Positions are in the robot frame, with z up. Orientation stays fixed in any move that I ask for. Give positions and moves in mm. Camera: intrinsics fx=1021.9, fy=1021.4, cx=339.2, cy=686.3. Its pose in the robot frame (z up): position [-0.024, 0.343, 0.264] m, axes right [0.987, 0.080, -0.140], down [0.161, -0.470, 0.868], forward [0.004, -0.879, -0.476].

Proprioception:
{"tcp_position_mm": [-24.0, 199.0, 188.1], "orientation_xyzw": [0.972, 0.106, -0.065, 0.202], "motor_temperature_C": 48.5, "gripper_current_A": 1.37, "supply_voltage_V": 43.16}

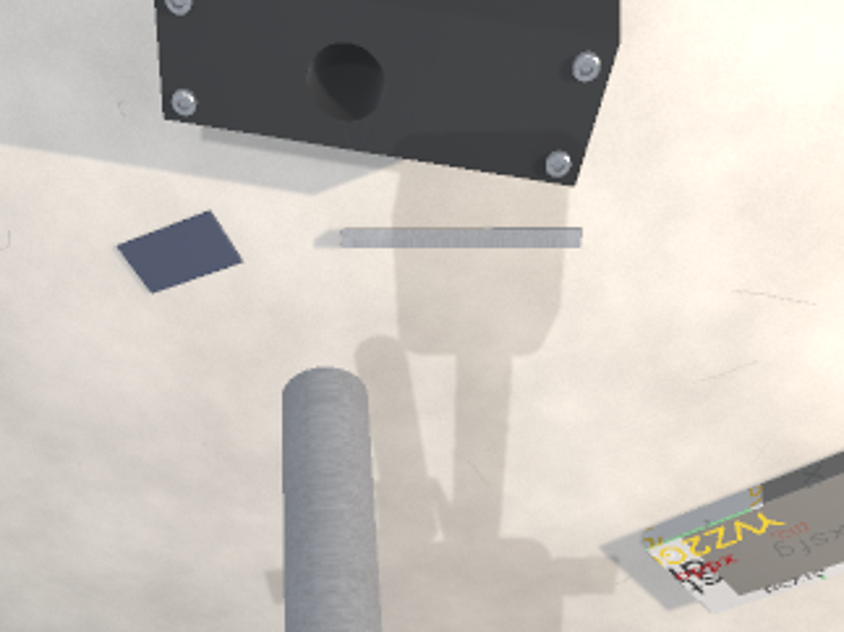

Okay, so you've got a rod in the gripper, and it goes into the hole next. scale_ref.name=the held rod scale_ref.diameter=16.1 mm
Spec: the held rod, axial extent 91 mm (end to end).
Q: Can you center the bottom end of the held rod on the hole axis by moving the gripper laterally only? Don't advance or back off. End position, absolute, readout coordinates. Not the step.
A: [-32.6, 203.5, 188.1]
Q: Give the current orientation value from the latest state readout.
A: [0.972, 0.106, -0.065, 0.202]
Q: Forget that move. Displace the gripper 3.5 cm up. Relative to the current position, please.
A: [0.0, 0.0, 35.0]
